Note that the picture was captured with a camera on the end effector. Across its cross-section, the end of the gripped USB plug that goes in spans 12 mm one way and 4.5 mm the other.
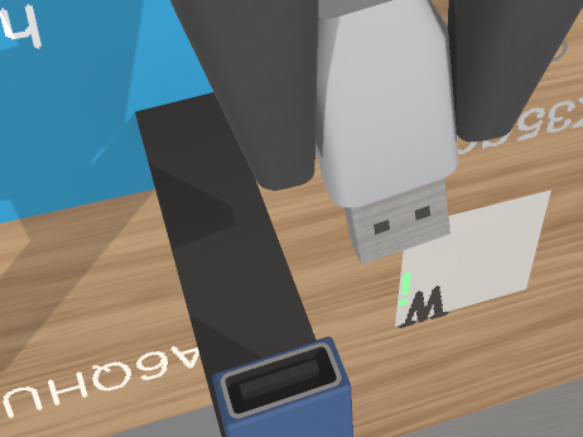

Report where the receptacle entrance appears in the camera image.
(280, 379)
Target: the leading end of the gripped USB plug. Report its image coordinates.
(400, 237)
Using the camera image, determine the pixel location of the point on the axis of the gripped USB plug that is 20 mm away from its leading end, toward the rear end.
(383, 121)
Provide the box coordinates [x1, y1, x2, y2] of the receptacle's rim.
[224, 345, 338, 415]
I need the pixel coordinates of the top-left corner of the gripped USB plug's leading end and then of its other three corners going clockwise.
(350, 240), (437, 210), (451, 235), (361, 266)
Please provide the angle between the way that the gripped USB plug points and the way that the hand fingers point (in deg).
8 degrees
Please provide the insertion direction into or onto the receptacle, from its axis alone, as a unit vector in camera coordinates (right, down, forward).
[0.02, 0.75, 0.66]
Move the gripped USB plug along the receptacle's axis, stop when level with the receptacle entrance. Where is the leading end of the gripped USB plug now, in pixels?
(399, 270)
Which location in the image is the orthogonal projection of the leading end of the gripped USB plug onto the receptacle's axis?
(276, 347)
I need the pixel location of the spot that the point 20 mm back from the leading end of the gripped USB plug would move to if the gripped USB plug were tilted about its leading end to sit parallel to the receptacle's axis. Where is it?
(401, 124)
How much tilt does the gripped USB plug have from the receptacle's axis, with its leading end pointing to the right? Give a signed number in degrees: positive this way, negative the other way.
6
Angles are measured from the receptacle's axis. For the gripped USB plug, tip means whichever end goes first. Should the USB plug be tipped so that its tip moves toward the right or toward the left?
Its tip should move toward the left.
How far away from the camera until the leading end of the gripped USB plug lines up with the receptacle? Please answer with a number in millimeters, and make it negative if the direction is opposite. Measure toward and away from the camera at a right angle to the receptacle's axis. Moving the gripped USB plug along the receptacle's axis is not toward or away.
-14.8
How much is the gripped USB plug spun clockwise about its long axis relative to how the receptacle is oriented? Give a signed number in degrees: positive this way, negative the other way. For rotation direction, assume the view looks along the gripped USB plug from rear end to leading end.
1
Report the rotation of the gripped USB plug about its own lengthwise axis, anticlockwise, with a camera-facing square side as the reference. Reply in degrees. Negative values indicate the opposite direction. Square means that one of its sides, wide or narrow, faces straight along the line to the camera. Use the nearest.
14
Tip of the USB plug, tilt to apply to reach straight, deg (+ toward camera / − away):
-2°
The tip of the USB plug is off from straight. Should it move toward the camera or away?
away
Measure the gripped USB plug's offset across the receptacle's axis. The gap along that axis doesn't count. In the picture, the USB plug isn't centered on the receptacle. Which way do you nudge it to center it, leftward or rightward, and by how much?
Leftward, 15.6 mm
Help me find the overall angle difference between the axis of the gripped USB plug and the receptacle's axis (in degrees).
6 degrees
